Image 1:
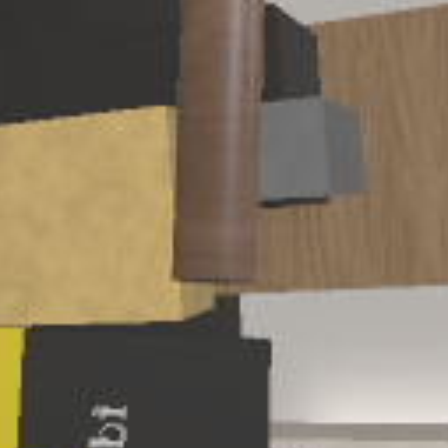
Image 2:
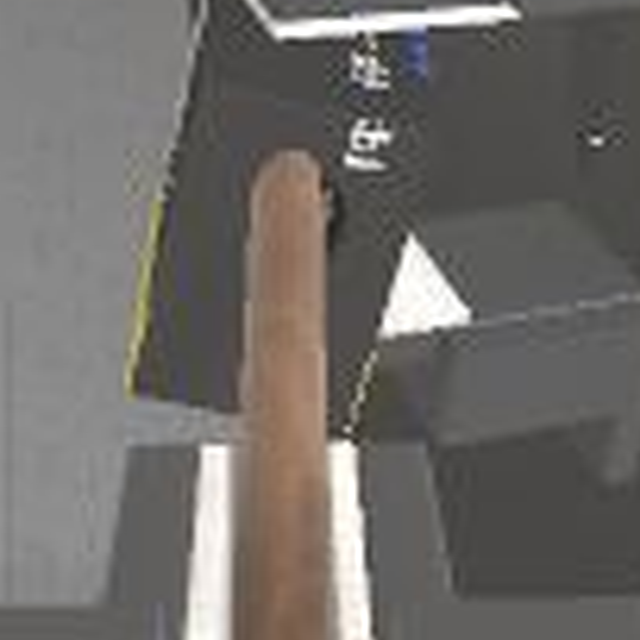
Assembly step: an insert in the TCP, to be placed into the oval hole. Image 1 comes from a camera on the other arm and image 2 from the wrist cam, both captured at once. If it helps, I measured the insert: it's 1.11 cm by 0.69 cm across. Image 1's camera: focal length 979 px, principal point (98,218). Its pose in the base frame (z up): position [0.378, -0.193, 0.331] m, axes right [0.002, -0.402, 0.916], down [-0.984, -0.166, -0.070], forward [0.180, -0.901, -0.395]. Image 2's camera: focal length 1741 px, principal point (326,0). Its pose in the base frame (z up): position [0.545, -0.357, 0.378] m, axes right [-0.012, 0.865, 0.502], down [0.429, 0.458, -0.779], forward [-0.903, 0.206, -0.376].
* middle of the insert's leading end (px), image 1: (214,281)
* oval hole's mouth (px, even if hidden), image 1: (152,337)
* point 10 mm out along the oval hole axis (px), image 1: (155,259)
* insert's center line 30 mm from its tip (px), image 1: (221,60)
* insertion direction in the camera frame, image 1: [-0.05, 0.99, -0.16]
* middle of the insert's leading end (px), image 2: (286,197)
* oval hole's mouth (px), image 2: (307,227)
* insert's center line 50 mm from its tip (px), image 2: (281,523)
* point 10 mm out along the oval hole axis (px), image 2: (307,277)
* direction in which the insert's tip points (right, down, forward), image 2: [-0.01, -0.39, 0.92]
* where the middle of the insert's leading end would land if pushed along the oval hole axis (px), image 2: (286,161)
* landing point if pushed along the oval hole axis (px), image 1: (212,341)
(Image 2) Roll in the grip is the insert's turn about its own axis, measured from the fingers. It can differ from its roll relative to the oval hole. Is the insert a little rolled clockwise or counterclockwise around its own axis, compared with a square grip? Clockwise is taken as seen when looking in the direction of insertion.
clockwise
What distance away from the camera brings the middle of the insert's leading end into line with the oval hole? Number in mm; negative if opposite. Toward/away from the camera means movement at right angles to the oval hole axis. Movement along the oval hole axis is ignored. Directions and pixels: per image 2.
8.2
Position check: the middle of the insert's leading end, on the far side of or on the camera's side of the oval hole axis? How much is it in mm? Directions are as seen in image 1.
far side, 3.7 mm
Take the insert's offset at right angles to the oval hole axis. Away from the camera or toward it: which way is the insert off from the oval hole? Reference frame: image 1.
away
